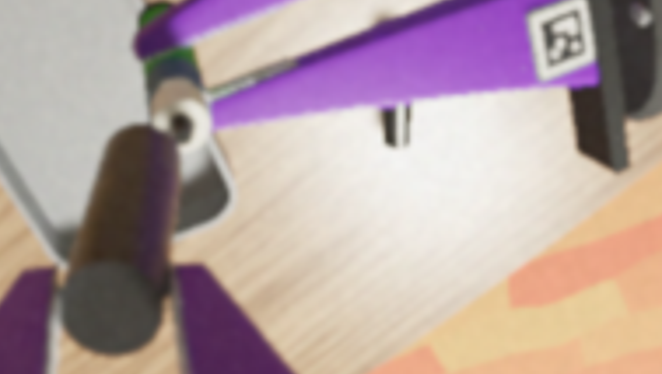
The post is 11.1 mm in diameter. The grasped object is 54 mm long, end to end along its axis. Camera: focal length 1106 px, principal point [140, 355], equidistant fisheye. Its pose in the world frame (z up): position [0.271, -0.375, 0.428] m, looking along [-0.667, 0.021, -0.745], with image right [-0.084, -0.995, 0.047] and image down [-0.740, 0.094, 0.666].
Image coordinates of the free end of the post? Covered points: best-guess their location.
[184, 138]

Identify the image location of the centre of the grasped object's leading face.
[142, 160]

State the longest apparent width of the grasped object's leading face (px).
82 px

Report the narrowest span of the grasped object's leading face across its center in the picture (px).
75 px

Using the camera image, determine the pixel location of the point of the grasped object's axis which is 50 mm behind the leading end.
[113, 297]

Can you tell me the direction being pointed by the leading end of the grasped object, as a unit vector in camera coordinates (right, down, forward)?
[0.08, -0.52, 0.85]

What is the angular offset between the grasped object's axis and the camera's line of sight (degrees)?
22°

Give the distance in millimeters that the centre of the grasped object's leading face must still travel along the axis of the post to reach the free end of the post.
6.8 mm

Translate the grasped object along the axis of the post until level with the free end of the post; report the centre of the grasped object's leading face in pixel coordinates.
[140, 145]

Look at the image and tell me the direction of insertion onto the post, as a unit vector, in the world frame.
[-0.15, 0.00, -0.99]

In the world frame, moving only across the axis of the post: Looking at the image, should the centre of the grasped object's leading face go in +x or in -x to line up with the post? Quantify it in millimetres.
+x, 0.6 mm

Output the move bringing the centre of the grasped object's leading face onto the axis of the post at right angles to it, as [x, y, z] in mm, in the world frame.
[0.6, -7.8, -0.1]

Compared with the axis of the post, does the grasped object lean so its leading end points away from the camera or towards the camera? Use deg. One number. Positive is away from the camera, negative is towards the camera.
3

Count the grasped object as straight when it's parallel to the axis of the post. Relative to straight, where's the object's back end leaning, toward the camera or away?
It's leaning toward the camera.

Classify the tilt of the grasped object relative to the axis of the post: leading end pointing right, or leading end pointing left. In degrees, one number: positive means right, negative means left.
6
